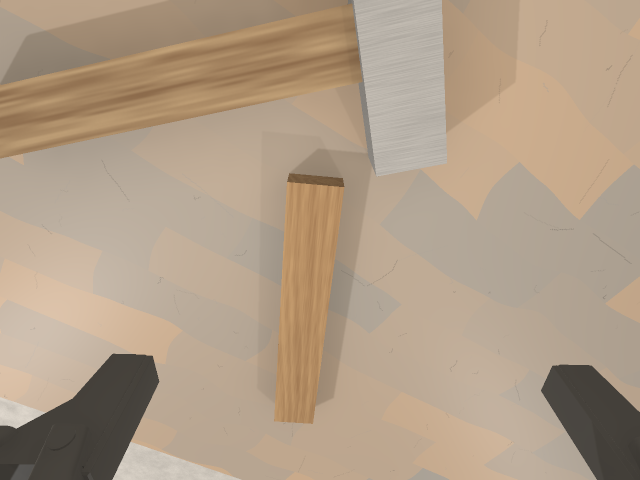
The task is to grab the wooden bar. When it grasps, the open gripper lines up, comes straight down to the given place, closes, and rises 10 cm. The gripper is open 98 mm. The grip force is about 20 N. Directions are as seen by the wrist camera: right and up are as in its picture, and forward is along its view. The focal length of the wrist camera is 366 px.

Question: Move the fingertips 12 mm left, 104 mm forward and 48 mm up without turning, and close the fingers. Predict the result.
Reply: It's held firmly, and lifts cleanly.

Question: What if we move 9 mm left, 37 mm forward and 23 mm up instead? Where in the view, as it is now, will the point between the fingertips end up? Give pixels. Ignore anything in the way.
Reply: [316, 269]
